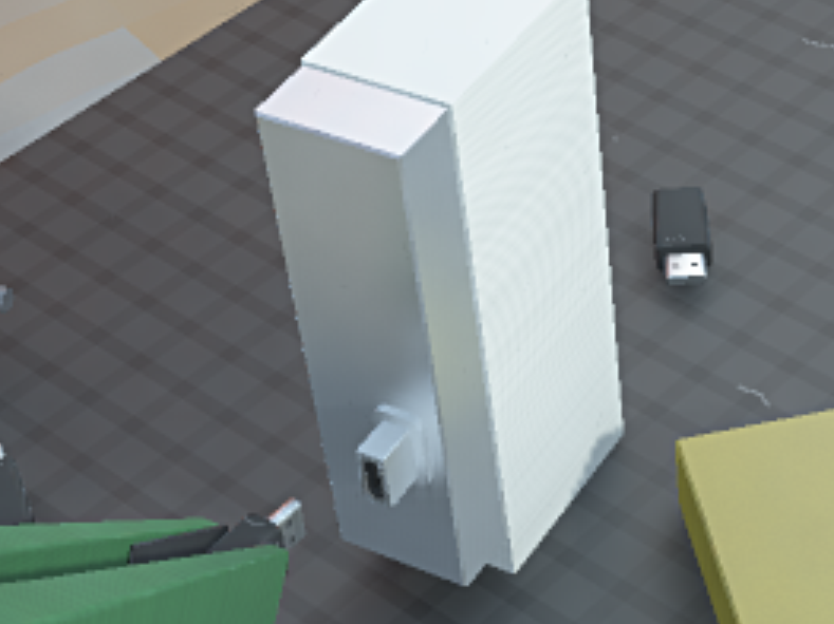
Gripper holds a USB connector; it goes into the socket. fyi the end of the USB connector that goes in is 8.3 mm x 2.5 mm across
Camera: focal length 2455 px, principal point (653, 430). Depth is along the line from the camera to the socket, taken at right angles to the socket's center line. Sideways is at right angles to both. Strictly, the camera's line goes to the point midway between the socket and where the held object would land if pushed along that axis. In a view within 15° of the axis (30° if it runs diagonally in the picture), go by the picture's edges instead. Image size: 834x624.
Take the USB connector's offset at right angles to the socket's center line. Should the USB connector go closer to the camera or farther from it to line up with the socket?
Closer
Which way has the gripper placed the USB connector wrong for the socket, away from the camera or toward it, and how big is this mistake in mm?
Away from the camera, 6.4 mm.
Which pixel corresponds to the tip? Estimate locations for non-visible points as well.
(298, 516)
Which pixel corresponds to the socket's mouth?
(373, 479)
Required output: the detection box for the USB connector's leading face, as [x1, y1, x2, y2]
[290, 497, 306, 535]
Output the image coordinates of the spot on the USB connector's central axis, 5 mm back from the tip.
(278, 534)
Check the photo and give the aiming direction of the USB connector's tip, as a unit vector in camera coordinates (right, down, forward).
[0.57, -0.56, 0.60]
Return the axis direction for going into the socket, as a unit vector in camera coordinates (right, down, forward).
[0.48, -0.63, 0.61]
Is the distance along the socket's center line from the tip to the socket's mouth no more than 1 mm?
No
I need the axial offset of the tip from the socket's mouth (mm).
10.7 mm
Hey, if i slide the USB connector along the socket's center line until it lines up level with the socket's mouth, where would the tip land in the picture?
(335, 474)
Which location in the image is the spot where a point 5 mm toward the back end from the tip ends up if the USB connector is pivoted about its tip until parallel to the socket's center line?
(280, 536)
